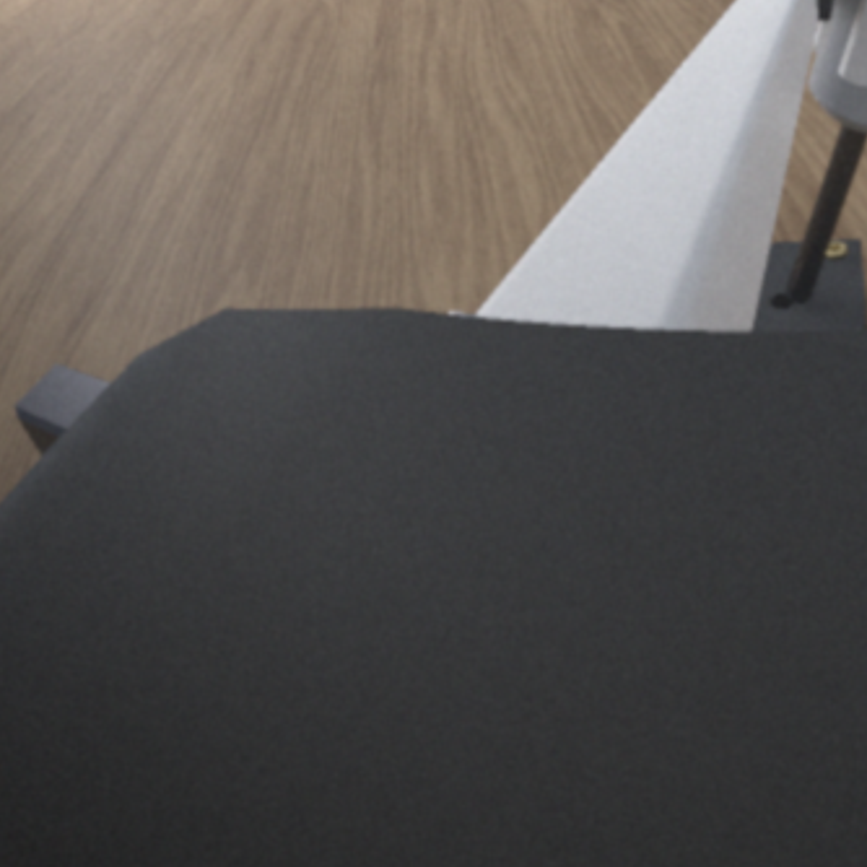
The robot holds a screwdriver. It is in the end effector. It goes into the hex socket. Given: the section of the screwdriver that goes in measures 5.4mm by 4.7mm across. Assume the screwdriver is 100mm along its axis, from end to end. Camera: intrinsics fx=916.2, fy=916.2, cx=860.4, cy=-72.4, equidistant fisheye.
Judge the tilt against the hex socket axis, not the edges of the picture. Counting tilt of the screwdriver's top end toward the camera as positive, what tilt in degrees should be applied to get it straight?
-4°

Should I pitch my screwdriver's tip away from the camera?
No.

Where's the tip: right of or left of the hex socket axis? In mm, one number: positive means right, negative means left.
2.9

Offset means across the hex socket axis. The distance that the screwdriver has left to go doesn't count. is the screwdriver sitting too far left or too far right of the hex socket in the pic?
too far right

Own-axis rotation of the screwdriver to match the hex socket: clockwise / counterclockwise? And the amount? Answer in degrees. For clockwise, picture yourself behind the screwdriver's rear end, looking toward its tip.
Hard to tell from this view: probably between 17 deg clockwise and 21 deg counterclockwise. I'd look again from closer, or from another side.

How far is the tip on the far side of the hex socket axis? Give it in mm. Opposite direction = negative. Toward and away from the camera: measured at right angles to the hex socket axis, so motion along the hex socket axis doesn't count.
-0.4
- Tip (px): (797,296)
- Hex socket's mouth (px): (783,300)
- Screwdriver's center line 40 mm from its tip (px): (854,132)
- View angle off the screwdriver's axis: 52 deg

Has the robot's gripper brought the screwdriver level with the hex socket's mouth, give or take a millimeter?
Yes
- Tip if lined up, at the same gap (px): (782,297)
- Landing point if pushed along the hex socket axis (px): (797,300)
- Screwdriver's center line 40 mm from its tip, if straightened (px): (775,122)
